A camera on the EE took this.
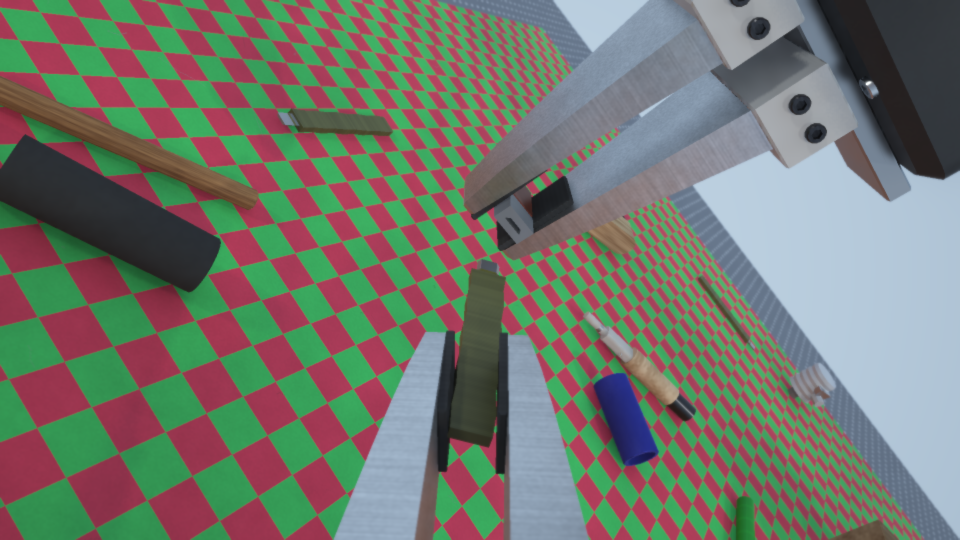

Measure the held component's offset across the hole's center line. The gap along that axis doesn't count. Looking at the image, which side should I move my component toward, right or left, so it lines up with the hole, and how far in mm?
Right, 6 mm
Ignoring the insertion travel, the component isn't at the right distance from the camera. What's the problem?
It's too far from the camera.
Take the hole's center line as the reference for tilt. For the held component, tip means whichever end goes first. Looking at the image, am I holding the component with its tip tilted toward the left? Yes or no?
No
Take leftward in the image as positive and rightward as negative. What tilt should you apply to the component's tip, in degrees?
2°
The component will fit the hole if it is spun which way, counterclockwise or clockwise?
clockwise
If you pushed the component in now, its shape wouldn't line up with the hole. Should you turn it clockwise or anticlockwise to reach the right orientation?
Turn it clockwise.
